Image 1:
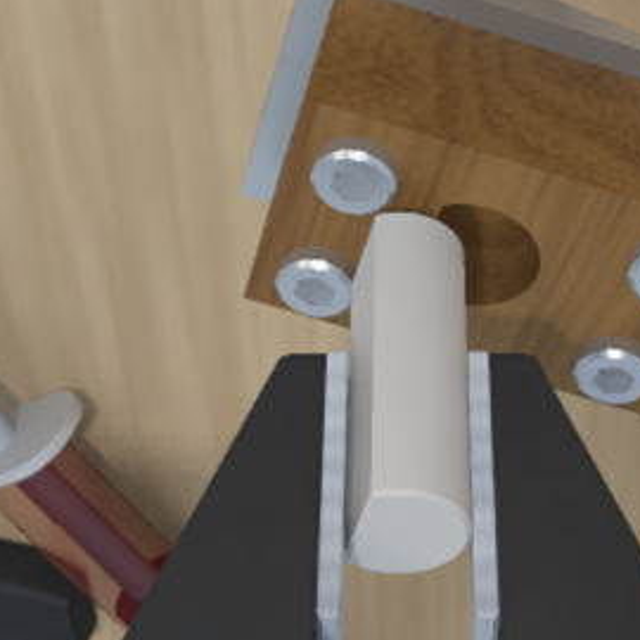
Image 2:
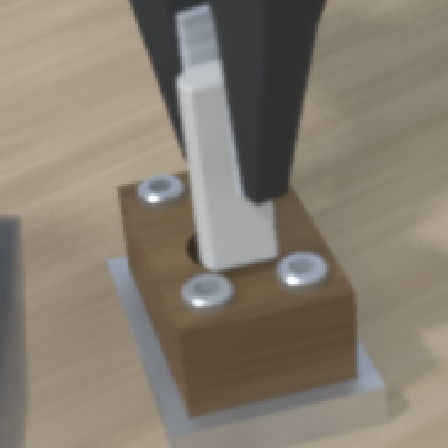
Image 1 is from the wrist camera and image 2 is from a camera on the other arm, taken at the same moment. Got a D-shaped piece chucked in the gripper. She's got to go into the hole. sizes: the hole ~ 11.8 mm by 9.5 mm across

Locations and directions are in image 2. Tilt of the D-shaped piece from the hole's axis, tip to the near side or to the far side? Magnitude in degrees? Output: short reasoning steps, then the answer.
If it were straight, the D-shaped piece would be seen about 54° from end-on
It's seen about 62° from end-on
Its back end leans 62 - 54 = 8° to the far side, so its tip points to the near side
Answer: Near side, 8°
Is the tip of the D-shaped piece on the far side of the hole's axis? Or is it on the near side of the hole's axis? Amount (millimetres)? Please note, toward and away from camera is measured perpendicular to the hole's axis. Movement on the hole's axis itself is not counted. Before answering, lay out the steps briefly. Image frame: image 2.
Image 2: tip at [239, 256], hole at [228, 245]
Image 1: tip at [399, 253], hole at [468, 256]
Let g be the gap along the axis, d the offset away from image 2's camera, and s the offset to the right in image 2
s ≈ 1.4 mm
In image 2 it looks -1.7 mm out along the axis: 0.82 g + 0.58 d = -1.7
In image 1 it looks -5.5 mm across the axis (right is positive): 0.92 d - 0.4 s = -5.5
Solving: g = 1.7 mm, d = -5.4 mm
Answer: Near side, 5.4 mm
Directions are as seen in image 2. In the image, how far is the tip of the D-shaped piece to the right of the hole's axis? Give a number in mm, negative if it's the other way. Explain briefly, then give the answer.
Tip at [239, 256], hole at [228, 245]
Gap along the axis ≈ 1.8 mm
Pushed straight in, it lands at [240, 267]
Its miss has a component of 10.2 px right
Scale that way ≈ 7.33 px/mm
Offset = 10.2 / 7.33 = 1.4 mm
Answer: 1.4
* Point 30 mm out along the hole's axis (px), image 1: [419, 565]
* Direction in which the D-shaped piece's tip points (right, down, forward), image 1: [0.00, -0.71, 0.70]
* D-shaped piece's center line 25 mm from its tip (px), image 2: [218, 84]
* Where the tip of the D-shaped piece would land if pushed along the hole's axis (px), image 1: [402, 238]
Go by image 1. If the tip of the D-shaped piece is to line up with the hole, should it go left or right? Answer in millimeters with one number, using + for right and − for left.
5.6
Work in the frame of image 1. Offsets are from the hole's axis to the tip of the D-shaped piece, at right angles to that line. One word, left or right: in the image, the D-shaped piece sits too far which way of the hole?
left
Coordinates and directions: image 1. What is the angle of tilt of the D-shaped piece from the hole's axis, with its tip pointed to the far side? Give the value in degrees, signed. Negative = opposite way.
-1
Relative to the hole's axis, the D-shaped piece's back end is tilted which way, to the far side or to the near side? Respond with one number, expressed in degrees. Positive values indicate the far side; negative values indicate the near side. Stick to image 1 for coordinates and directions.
1
